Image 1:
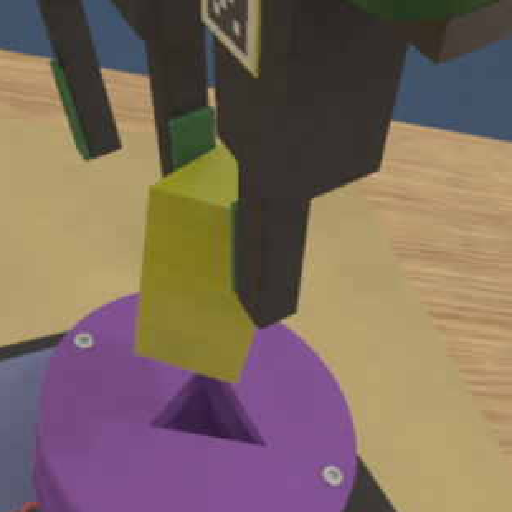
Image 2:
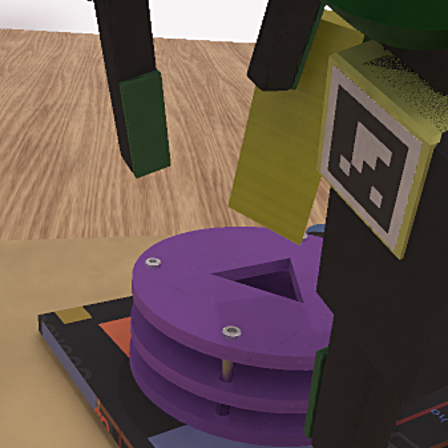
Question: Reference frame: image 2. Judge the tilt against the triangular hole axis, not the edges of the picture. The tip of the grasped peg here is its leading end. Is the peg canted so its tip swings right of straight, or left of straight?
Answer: Left
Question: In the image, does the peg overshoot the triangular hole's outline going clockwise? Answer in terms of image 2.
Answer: Yes.
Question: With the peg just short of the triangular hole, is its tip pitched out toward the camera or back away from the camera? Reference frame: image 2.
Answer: Back away from the camera
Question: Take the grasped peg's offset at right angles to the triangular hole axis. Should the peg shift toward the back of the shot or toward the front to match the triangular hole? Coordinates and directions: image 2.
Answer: Toward the back
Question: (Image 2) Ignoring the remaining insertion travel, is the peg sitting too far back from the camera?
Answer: No.
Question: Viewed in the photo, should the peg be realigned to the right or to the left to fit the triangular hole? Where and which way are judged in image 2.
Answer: Left
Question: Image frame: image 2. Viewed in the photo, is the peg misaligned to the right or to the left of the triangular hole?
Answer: Right
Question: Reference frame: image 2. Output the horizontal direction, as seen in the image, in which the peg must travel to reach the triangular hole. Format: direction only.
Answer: left
